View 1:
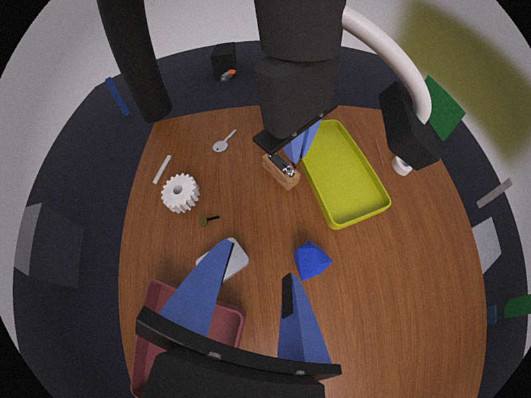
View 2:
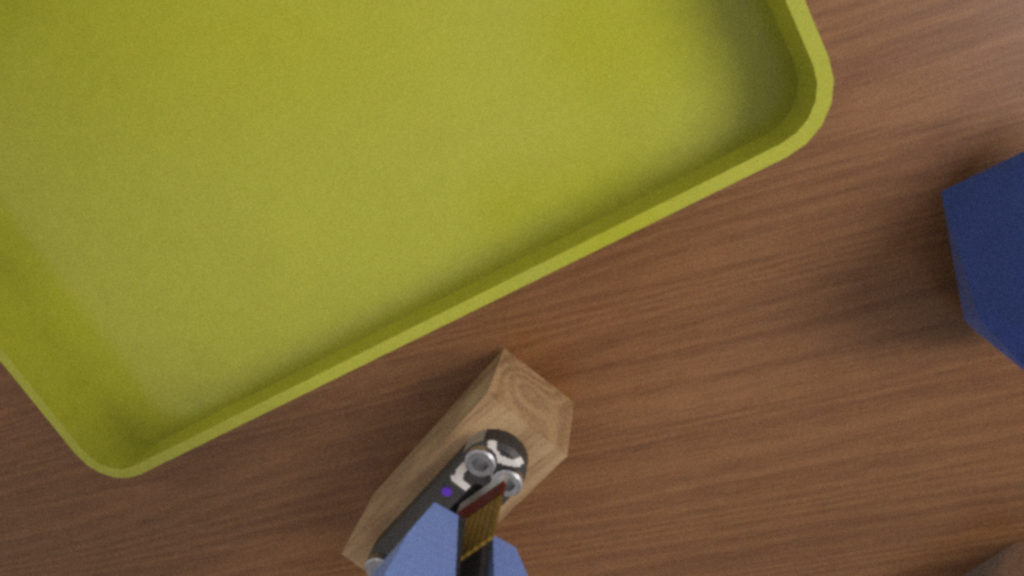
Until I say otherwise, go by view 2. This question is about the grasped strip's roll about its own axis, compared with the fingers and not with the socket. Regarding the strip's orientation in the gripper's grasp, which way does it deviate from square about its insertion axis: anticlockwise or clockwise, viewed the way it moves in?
Clockwise

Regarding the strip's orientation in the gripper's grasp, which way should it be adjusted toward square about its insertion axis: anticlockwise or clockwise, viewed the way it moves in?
Anticlockwise

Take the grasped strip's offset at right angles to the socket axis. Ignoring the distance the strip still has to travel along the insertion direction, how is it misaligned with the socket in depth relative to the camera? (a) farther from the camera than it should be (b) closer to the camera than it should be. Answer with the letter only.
b

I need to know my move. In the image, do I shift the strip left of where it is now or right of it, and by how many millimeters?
Left of it, 3.1 mm

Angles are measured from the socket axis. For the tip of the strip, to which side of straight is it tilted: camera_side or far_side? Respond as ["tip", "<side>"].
["tip", "far_side"]

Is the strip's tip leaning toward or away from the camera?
It's leaning away from the camera.

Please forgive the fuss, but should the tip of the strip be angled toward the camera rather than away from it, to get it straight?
Yes

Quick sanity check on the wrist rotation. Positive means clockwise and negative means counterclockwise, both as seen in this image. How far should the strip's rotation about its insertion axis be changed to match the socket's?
-14°

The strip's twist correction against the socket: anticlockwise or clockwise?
The twist correction is anticlockwise.

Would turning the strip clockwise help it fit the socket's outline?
No.
